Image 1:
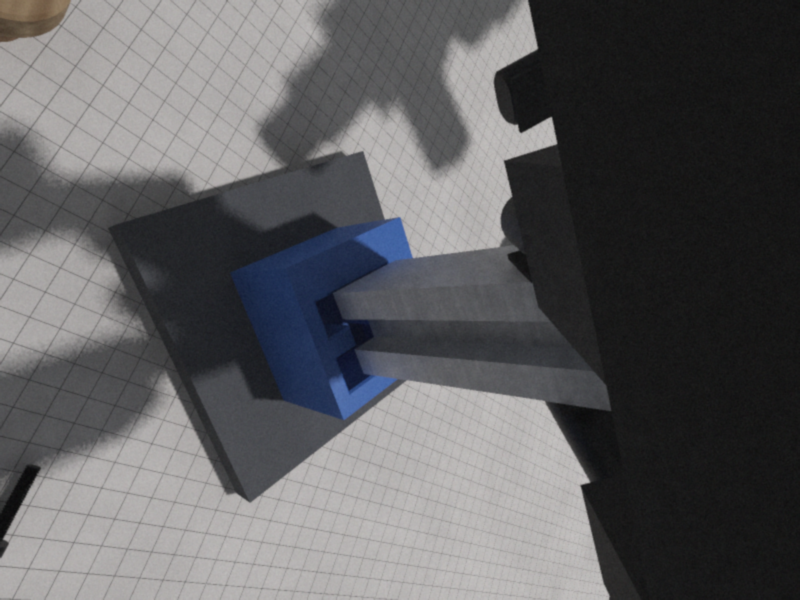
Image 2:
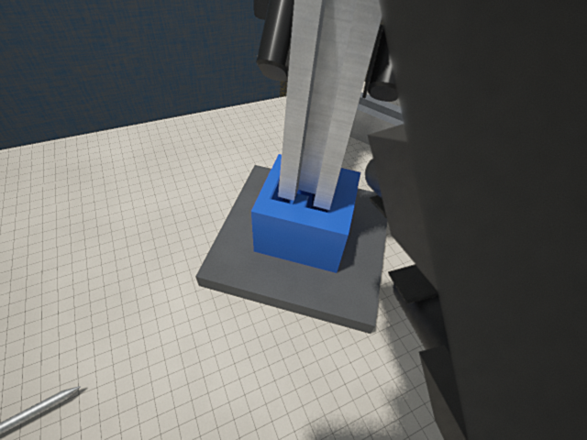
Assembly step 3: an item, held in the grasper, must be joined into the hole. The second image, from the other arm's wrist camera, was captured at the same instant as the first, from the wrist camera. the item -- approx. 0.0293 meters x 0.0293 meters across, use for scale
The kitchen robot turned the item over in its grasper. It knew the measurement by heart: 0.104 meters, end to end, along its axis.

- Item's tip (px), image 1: (380, 315)
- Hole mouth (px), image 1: (369, 325)
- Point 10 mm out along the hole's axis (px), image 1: (388, 327)
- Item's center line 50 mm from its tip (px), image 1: (499, 315)
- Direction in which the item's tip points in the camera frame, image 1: [-0.67, 0.03, 0.74]
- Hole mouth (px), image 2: (305, 185)
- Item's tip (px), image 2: (309, 185)
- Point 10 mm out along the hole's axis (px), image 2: (307, 172)
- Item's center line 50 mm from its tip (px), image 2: (323, 108)
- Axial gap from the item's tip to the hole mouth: 4 mm
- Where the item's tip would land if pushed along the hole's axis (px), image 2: (309, 189)
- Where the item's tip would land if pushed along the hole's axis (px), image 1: (373, 314)

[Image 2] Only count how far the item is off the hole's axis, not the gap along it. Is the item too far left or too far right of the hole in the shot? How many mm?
Right, 2 mm

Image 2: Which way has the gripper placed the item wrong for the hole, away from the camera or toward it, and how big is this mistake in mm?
Toward the camera, 3 mm.

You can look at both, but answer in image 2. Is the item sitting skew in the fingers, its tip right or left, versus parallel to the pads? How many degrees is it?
Left, 2°

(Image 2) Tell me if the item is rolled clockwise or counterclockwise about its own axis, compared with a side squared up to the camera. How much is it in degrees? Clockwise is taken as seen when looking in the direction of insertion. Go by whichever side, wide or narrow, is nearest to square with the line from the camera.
Clockwise, 6°

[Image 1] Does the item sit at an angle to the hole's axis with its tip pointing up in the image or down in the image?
Down

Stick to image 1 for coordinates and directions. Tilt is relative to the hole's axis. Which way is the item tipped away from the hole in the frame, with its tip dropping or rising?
dropping

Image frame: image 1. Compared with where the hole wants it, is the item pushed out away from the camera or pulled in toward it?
Pushed out

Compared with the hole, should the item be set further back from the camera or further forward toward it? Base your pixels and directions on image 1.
Further forward
